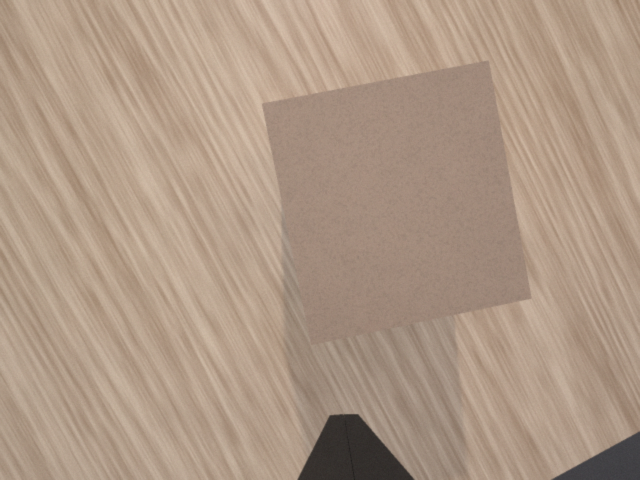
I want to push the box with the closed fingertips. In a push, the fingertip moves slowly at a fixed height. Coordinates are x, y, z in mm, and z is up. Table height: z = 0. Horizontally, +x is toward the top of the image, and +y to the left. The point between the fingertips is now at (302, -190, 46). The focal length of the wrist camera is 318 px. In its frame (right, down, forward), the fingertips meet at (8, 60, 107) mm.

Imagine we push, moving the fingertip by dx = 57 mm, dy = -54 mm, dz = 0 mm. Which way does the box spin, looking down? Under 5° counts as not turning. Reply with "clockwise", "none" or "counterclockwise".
counterclockwise

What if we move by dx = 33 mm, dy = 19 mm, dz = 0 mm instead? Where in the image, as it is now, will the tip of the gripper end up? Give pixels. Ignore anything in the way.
(286, 324)
